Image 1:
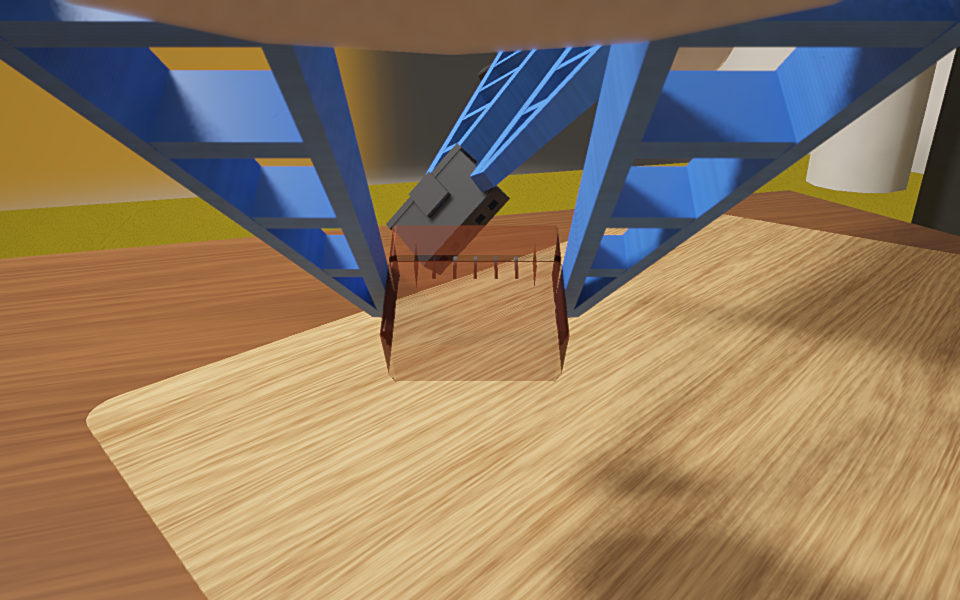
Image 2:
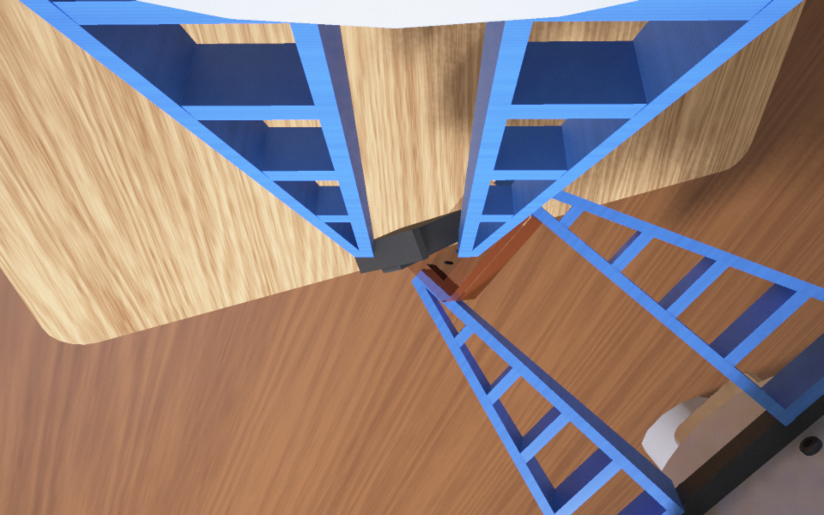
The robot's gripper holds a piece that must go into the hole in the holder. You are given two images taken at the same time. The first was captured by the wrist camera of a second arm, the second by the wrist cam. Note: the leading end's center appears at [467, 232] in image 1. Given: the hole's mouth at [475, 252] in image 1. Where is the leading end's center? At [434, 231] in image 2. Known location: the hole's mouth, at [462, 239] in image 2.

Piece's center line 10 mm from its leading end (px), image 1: [445, 207]
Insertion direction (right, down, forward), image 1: [0.00, 0.79, -0.61]
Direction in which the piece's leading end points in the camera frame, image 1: [0.53, 0.64, -0.55]
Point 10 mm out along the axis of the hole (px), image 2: [449, 236]
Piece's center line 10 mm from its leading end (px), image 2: [406, 243]
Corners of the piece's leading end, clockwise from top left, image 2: [401, 227], [461, 209], [471, 235], [410, 250]
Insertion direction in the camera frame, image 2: [0.42, 0.04, 0.91]
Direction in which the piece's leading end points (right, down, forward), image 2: [0.71, -0.34, 0.62]
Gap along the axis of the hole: 9.7 mm
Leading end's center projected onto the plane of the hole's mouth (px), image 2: [447, 234]
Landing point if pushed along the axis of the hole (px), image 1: [466, 265]
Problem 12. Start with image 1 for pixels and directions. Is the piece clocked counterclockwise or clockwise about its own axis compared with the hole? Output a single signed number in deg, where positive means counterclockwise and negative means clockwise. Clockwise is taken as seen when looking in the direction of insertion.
-36
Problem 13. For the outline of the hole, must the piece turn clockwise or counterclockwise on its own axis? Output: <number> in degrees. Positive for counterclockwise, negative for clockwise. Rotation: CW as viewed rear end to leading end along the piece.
+36
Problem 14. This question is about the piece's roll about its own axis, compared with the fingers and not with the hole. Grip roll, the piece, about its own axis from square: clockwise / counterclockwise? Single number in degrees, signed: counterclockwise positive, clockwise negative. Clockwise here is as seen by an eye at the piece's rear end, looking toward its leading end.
+29
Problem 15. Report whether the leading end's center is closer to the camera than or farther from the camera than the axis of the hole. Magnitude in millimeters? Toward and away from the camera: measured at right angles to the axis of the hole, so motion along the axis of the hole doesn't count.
4.3 mm farther
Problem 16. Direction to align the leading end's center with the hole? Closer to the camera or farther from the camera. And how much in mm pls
4.3 mm closer
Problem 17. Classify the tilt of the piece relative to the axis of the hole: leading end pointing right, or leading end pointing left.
Right
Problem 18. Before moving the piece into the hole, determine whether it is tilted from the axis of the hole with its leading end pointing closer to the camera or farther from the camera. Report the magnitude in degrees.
3° closer
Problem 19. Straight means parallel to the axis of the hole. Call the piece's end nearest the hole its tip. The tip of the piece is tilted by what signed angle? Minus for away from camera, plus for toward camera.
+3°
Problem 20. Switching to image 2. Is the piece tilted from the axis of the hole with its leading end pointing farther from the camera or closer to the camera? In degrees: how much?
19° closer
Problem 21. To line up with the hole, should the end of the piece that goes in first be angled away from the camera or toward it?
away
